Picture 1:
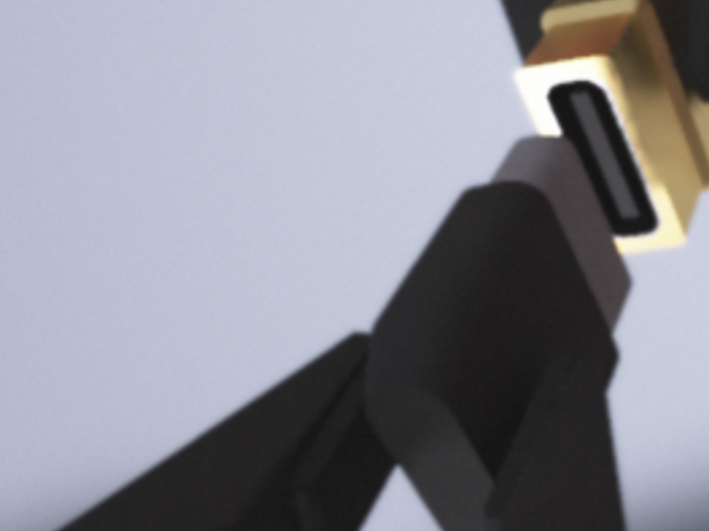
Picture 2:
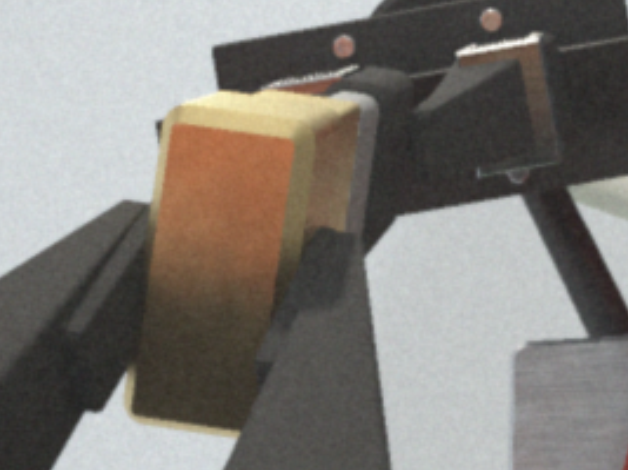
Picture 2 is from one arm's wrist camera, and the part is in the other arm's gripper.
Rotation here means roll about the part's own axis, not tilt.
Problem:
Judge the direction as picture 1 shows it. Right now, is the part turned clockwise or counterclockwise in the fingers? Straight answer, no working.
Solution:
counterclockwise

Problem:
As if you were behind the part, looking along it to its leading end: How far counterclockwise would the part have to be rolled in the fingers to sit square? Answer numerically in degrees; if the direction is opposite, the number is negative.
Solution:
-18
